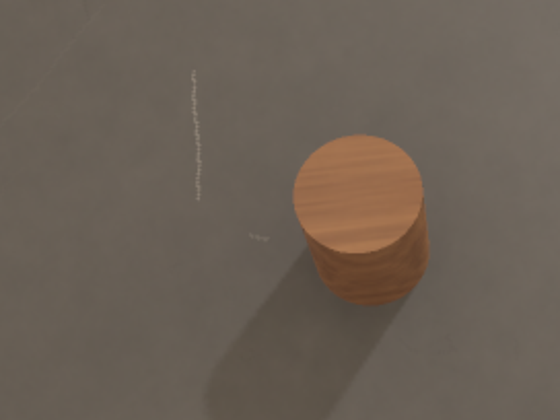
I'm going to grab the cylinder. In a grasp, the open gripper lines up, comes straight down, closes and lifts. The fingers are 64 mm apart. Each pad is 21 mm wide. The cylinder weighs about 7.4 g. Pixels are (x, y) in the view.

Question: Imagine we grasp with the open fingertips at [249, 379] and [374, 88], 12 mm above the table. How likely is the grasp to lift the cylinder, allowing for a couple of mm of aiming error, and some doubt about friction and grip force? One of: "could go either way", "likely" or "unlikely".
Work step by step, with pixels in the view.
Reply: Way in: clear.
The fingers overlap it by 17 mm from their tips.
Width at the pads: 22 mm
Once gripped, the pads press on it head-on.
Weight: about 7.4 g
Center of mass: [365, 224], 6 mm horizontally from the middle of where it's gripped
The pads can hold that.
Answer: likely
